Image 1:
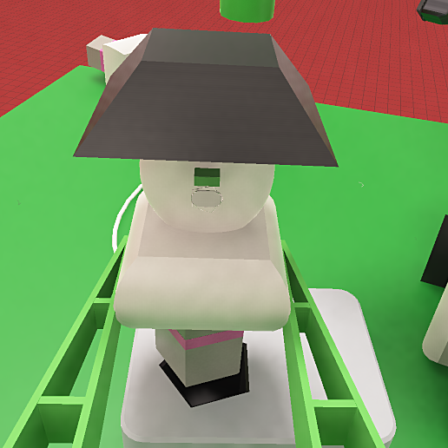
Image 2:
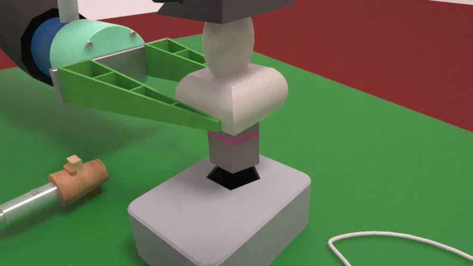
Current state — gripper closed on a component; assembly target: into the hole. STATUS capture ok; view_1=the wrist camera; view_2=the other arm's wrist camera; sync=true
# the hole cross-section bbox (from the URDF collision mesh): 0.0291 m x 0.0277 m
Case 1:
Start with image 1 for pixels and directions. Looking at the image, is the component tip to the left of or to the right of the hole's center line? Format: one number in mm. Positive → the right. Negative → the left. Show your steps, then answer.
Tip at (201, 351), hole at (208, 365)
Gap along the axis ≈ 7.9 mm
Pushed straight in, it lands at (201, 367)
Its miss has a component of 7.2 px to the left
Scale that way ≈ 2.99 px/mm
Offset = 7.2 / 2.99 = 2.4 mm
=> -2.4

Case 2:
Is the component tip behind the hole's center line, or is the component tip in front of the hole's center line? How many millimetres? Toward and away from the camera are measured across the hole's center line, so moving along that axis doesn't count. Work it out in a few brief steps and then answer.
Image 1: tip at (201, 351), hole at (208, 365)
Image 2: tip at (235, 159), hole at (233, 172)
Let g be the gap along the axis, d the offset away from image 1's camera, and s the offset to the right in image 1
s ≈ -2.4 mm
In image 1 it looks 4.3 mm out along the axis: 0.6 g + 0.8 d + 0.01 s = 4.3
In image 2 it looks 7.7 mm out along the axis: 0.82 g - 0.4 d - 0.41 s = 7.7
Solving: g = 7.9 mm, d = -0.5 mm
=> 0.5 mm in front

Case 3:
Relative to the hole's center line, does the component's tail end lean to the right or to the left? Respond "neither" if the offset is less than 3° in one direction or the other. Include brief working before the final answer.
Tip at (201, 351)
50 mm back along its center line: (205, 230)
If it were straight, that would be at (205, 230)
The difference has a component of 0.0 px to the right
At about 3.75 px/mm, that's 0.0 / 3.75 = 0.0 mm
Its tail end leans asin(0.0 / 50) = 0° that way
=> neither
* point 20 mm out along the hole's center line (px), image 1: (210, 325)
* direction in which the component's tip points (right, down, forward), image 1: [-0.06, 0.81, 0.59]
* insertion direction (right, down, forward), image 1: [-0.06, 0.81, 0.59]
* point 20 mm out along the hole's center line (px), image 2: (232, 143)
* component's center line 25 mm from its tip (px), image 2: (233, 121)
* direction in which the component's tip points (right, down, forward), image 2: [0.04, 0.88, 0.48]
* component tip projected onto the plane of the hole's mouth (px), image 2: (236, 170)

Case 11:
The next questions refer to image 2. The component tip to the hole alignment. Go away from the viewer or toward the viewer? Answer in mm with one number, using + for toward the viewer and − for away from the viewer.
2.1
